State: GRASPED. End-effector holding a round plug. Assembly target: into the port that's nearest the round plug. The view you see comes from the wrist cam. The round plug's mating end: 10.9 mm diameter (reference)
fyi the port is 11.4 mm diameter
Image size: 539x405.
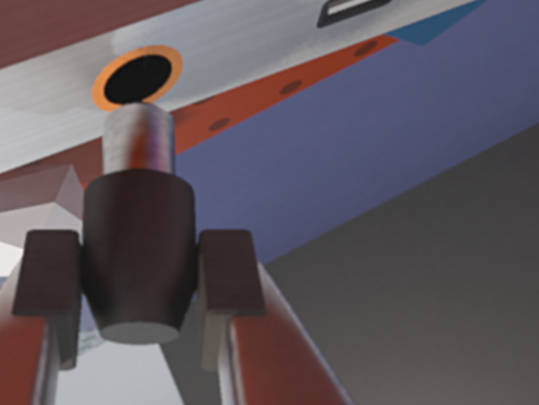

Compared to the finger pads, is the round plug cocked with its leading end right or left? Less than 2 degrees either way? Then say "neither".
neither
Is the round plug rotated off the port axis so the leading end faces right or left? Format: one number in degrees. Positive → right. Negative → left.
21
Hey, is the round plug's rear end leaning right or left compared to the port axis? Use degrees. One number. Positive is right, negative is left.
-21
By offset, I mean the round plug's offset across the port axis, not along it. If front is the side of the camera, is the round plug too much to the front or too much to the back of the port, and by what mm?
Too much to the back, 2.5 mm.
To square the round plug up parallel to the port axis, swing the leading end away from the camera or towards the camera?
towards
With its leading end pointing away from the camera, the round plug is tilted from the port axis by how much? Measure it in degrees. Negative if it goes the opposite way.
7
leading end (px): [139, 116]
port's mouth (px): [137, 80]
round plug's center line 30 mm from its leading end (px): [139, 302]
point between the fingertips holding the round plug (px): [139, 258]
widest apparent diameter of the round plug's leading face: 49 px
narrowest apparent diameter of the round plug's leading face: 29 px
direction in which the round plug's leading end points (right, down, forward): [0.00, -0.90, 0.44]
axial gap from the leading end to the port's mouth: 4.2 mm
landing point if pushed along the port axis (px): [128, 95]
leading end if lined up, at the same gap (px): [148, 101]
